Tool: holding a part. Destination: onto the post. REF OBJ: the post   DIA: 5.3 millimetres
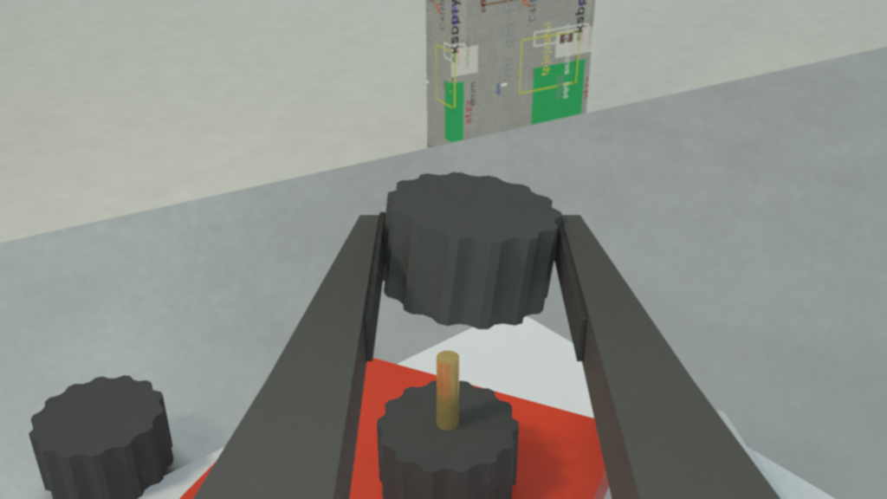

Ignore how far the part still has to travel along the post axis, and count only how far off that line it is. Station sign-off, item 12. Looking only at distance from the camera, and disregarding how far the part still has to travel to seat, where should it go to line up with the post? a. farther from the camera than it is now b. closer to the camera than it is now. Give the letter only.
a

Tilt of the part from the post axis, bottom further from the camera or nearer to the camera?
nearer

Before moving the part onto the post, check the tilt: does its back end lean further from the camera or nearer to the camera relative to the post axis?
further

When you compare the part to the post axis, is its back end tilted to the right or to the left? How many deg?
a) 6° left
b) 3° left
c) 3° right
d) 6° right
d

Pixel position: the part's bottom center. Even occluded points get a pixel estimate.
[463, 285]

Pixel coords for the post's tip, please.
[447, 357]

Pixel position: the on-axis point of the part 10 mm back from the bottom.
[469, 241]

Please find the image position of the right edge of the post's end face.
[459, 357]

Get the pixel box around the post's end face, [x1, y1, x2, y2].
[436, 350, 459, 364]

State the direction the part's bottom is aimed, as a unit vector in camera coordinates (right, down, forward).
[-0.11, 0.90, 0.43]

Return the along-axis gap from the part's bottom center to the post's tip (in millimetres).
26.2 mm

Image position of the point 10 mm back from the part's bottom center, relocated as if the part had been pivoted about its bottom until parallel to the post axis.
[464, 242]

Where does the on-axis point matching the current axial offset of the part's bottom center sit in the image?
[447, 257]

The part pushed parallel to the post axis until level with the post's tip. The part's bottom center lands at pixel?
[462, 389]
